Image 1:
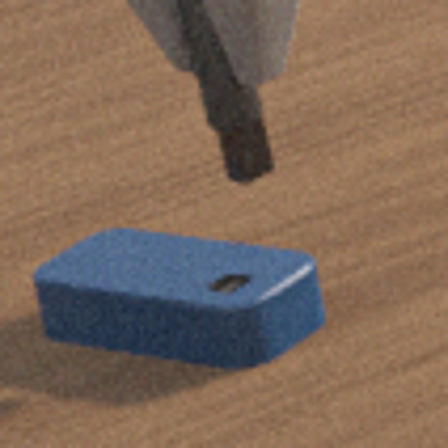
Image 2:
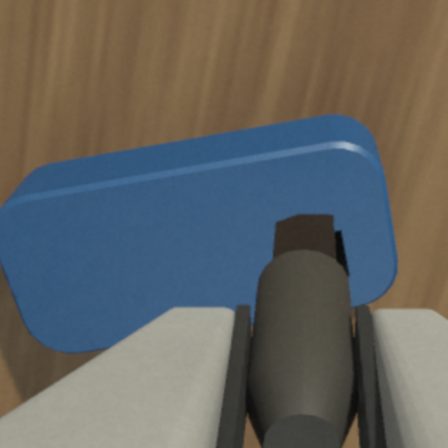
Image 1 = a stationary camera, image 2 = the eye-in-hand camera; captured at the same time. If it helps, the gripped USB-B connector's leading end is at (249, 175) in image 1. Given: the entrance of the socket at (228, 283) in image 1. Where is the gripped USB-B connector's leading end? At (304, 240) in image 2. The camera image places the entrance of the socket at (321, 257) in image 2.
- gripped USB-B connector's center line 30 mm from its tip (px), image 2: (302, 393)
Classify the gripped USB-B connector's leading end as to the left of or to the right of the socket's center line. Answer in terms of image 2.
left
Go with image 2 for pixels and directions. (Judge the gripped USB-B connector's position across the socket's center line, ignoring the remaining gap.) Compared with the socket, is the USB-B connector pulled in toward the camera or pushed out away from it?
Pulled in
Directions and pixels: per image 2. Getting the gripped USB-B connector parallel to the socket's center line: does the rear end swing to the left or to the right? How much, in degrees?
right, 1°
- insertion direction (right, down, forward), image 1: [0.17, 0.91, 0.38]
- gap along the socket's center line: 18 mm
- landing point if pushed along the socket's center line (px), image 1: (265, 258)
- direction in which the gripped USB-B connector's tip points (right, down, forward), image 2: [-0.03, -0.44, 0.90]
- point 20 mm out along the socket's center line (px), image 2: (325, 329)
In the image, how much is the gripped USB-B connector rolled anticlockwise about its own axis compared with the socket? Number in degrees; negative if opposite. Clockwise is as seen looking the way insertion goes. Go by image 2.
-11
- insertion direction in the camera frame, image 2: [-0.04, -0.41, 0.91]
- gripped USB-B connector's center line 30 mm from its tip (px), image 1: (217, 37)
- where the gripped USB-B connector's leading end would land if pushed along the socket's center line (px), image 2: (303, 185)
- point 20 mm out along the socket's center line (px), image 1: (210, 192)
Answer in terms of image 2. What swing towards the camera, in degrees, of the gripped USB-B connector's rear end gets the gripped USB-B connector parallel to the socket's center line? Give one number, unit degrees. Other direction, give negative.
2
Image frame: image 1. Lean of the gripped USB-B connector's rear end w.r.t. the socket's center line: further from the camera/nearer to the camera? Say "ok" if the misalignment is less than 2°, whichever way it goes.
ok
